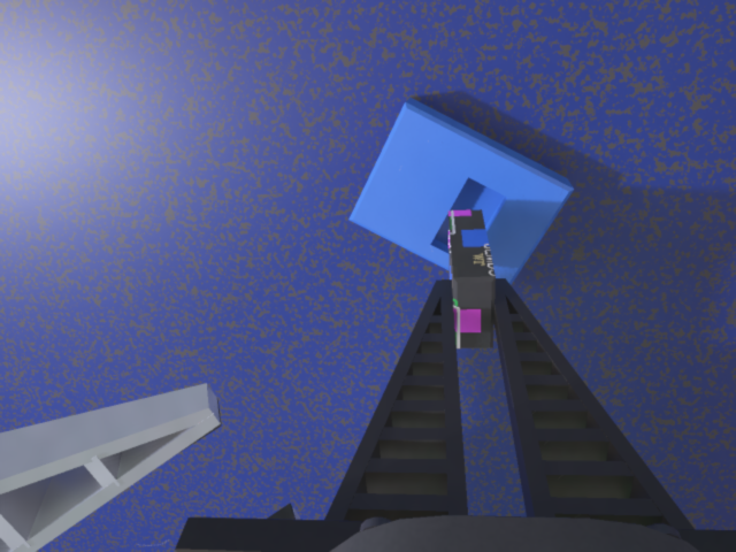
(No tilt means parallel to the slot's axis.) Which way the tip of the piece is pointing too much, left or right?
It points too much to the left.
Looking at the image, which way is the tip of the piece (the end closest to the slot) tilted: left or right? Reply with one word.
left
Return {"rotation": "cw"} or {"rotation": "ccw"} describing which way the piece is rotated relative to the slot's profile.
{"rotation": "ccw"}
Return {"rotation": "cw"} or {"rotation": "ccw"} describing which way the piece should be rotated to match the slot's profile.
{"rotation": "cw"}
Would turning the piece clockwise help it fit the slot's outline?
Yes.
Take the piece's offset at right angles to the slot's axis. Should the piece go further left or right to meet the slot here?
right
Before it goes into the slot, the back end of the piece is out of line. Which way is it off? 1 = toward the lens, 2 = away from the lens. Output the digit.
2
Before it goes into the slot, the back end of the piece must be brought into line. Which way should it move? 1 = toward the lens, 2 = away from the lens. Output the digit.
1
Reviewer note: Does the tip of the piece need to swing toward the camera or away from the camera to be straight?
The tip needs to swing 7.2° away from the camera.
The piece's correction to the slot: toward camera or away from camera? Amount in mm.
Toward camera, 4 mm.
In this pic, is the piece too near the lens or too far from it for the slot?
Too far
